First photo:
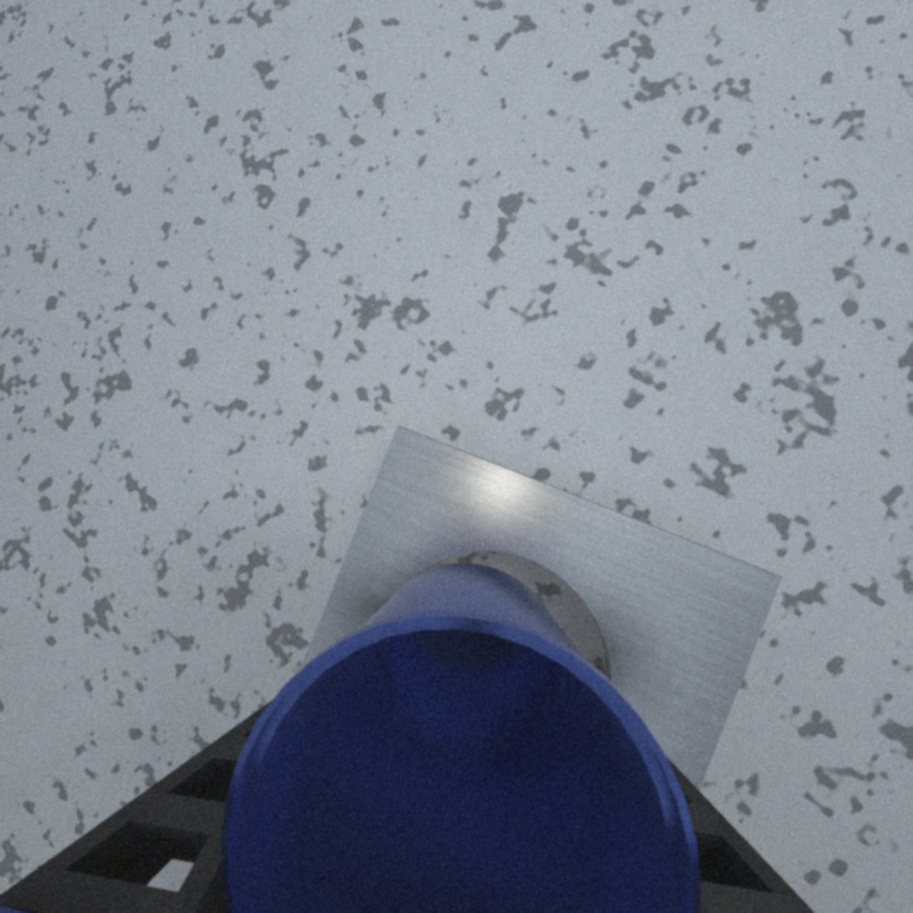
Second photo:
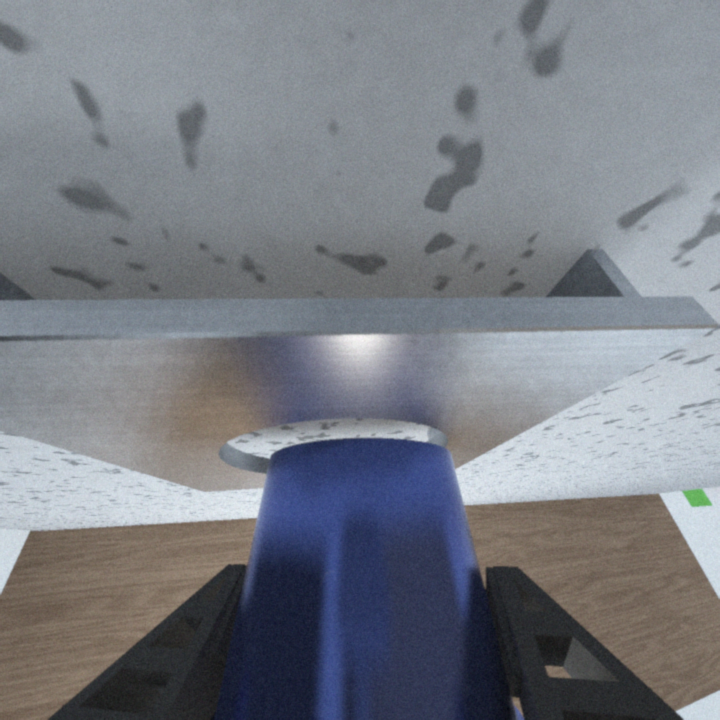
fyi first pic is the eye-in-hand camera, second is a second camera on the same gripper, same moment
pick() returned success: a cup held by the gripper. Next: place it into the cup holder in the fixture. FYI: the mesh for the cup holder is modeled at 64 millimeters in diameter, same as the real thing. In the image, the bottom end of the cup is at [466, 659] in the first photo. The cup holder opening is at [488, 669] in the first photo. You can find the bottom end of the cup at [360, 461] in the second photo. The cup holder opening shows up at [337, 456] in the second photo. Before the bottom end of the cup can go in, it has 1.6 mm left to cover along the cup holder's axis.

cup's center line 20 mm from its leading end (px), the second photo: [362, 541]
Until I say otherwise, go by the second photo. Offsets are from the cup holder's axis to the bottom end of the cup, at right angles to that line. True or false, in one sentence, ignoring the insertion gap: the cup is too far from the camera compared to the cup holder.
True, it is too far from the camera.
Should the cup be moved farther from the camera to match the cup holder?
No
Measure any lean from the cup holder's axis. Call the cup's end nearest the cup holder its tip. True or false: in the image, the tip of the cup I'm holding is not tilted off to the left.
True
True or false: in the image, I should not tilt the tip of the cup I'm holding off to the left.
False
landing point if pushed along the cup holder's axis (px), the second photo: [360, 455]
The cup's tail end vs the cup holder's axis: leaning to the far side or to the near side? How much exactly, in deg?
1 deg to the far side
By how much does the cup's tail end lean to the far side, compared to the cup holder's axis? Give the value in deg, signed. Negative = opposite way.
1
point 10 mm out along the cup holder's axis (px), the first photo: [487, 691]
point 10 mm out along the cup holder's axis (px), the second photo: [338, 493]
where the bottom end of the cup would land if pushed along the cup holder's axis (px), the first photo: [466, 656]
